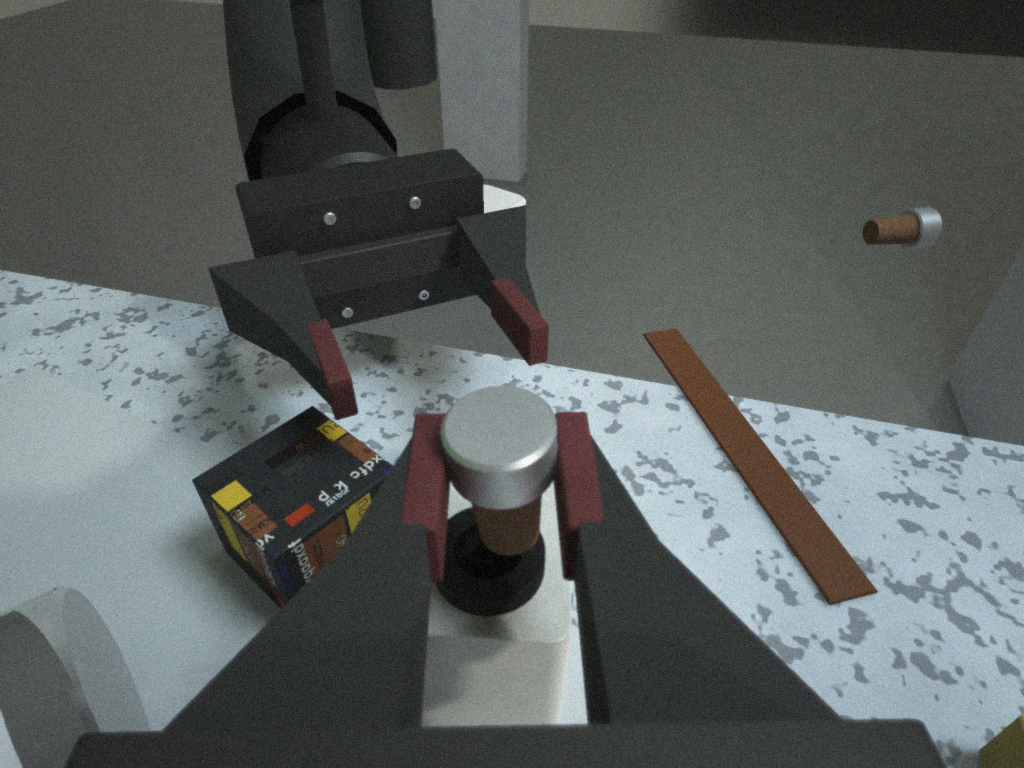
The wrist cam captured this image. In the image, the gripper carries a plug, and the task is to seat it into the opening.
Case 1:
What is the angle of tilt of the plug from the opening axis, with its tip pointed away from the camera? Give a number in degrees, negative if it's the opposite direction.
+3
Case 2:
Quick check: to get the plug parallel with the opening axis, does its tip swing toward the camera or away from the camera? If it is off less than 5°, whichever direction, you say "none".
none
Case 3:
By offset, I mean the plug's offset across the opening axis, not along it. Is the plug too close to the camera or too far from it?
Too close
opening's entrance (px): [488, 548]
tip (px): [510, 529]
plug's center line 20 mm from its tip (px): [504, 479]
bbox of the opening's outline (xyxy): [454, 521, 522, 578]
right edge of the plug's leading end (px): [539, 527]
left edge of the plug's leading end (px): [480, 530]
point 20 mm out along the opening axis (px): [486, 499]
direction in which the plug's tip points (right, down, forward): [0.06, 0.71, 0.70]
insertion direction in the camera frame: [0.00, 0.76, 0.66]
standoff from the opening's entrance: 10.1 mm
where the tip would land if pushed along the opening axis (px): [509, 553]
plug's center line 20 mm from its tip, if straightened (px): [510, 475]
